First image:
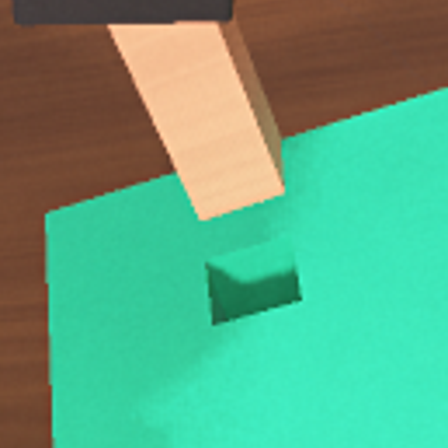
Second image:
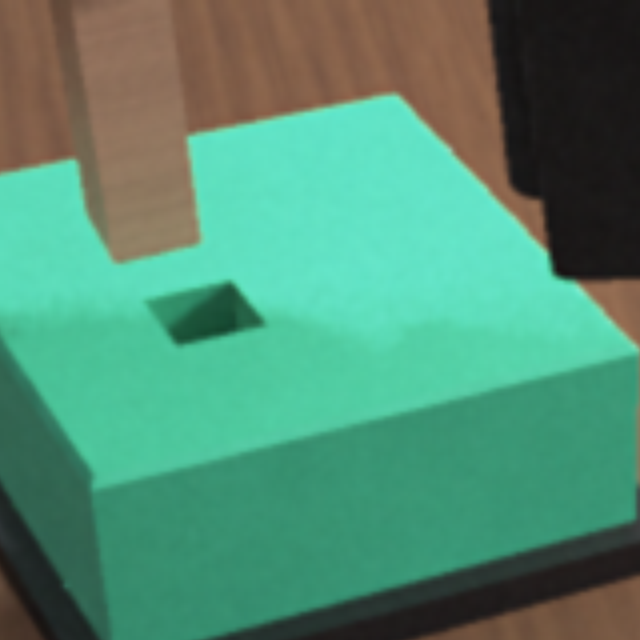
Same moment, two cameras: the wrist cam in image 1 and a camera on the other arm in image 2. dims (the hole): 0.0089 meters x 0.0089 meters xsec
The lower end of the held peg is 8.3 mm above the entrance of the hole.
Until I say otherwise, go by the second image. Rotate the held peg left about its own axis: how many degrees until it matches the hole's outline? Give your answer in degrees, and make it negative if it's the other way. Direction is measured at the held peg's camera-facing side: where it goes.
-3
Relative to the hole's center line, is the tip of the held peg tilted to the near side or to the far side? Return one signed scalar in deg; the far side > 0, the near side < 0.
5
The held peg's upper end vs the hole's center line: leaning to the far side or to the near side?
Near side
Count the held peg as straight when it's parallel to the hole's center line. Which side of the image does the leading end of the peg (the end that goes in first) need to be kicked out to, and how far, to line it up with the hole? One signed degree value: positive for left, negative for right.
2°
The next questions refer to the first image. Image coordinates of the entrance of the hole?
[252, 280]
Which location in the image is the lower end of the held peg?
[242, 181]
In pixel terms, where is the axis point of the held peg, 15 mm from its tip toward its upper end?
[184, 47]
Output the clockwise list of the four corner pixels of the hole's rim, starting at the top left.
[204, 260], [291, 234], [302, 300], [212, 325]
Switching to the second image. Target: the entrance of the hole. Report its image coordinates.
[204, 312]
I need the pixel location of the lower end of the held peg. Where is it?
[144, 233]
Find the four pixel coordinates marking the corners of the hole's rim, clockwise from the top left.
[142, 300], [231, 279], [268, 325], [177, 346]
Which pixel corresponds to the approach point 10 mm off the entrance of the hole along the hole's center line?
[194, 213]
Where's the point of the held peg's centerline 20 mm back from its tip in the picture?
[113, 28]
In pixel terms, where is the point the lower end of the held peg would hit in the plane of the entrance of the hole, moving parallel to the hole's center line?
[154, 314]
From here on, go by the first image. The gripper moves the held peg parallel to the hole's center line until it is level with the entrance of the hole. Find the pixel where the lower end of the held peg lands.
[262, 243]
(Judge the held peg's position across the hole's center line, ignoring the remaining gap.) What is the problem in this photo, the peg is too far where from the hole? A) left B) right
B
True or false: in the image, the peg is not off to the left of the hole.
True
